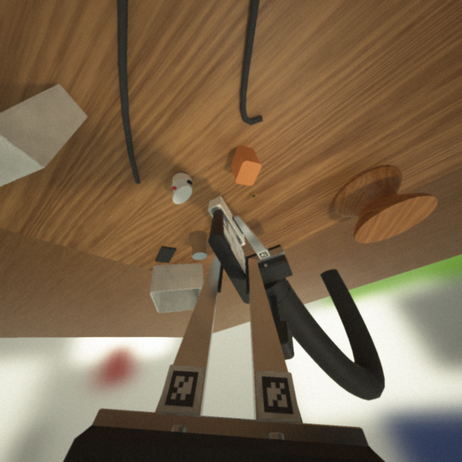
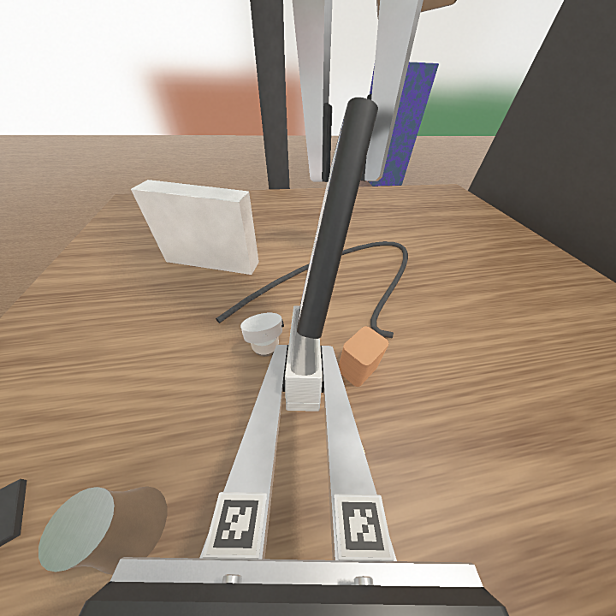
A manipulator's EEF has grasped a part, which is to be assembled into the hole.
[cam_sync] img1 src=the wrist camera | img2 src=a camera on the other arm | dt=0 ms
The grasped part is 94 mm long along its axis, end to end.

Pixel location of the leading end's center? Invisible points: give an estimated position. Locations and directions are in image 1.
[229, 233]

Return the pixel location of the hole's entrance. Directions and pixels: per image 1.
[227, 228]

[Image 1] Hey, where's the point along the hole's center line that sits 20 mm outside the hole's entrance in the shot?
[227, 237]

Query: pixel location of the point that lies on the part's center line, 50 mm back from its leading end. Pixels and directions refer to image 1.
[231, 248]

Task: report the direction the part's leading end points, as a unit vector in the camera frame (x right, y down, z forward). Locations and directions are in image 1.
[-0.05, -0.30, 0.95]

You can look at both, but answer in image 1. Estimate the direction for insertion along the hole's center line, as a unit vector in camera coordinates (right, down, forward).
[0.00, -0.59, 0.81]

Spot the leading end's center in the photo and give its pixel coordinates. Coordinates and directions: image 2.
[308, 317]

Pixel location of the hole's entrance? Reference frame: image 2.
[304, 333]

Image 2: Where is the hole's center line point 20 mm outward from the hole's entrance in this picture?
[305, 304]

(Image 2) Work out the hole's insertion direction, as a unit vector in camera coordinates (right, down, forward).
[-0.03, 0.88, 0.47]

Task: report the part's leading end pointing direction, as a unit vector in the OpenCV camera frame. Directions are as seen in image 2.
[-0.22, 0.95, 0.22]

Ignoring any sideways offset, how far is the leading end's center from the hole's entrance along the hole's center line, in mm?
11 mm

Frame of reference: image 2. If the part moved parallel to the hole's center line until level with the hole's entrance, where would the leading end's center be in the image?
[308, 333]

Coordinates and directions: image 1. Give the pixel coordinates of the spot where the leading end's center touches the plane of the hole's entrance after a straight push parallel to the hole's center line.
[229, 228]

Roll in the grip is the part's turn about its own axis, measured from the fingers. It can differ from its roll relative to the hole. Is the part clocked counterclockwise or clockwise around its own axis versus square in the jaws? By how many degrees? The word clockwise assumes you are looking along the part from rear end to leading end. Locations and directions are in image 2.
Counterclockwise, 28.5 degrees

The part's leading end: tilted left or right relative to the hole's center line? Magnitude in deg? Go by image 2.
Left, 10.8 degrees

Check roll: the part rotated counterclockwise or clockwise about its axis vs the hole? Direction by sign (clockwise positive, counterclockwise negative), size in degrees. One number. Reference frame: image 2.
+1.5

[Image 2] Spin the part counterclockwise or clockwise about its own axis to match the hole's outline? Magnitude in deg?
Counterclockwise, 1.5 degrees

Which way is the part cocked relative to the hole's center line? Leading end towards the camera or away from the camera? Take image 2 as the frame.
Towards

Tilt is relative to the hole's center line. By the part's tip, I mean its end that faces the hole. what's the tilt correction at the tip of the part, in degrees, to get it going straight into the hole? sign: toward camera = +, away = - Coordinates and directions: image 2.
-14.9°
